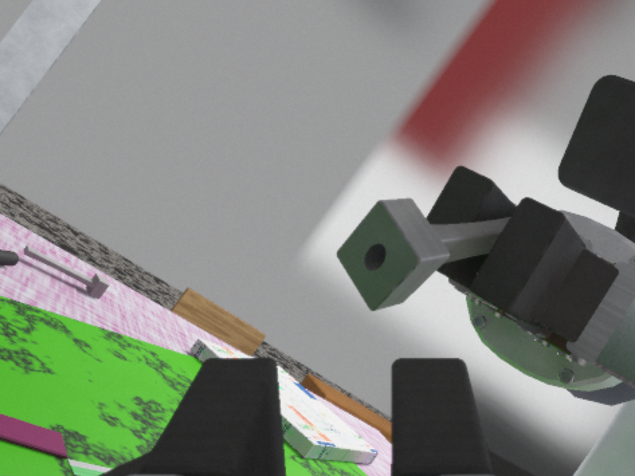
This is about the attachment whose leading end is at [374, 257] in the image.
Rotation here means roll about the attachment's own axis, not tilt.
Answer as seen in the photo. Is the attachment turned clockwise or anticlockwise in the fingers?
clockwise

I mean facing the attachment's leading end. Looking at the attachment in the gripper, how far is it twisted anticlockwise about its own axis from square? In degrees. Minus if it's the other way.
-26

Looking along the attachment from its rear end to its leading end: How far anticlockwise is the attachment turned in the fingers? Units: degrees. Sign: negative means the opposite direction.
+26

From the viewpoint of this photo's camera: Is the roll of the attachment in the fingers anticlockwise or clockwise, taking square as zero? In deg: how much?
clockwise, 26°
